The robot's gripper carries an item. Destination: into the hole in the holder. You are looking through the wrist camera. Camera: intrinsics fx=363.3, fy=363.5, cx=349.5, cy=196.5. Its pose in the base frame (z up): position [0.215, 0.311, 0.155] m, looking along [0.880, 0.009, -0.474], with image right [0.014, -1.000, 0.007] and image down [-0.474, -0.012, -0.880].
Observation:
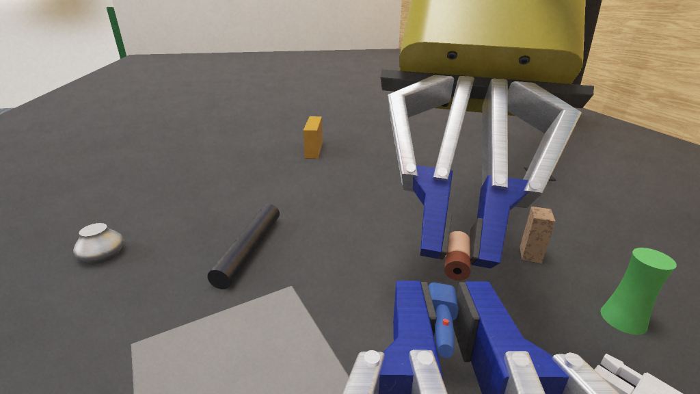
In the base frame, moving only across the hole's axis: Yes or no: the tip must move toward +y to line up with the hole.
No
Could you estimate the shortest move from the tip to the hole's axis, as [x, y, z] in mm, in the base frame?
[-1.7, -6.5, 0.0]
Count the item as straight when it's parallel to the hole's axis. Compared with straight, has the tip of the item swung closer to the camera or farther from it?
farther
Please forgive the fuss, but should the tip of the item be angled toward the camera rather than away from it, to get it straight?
Yes
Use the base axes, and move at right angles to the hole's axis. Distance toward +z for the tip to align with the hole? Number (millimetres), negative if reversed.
0
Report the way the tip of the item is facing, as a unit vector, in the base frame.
[0.93, -0.20, -0.32]
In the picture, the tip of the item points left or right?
left
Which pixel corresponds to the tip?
[440, 285]
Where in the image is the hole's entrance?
[457, 271]
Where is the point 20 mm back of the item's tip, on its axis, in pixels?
[442, 306]
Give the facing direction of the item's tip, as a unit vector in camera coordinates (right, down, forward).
[0.21, -0.16, 0.96]
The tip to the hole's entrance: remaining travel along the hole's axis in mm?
11 mm
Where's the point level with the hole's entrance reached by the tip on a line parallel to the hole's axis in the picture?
[442, 268]
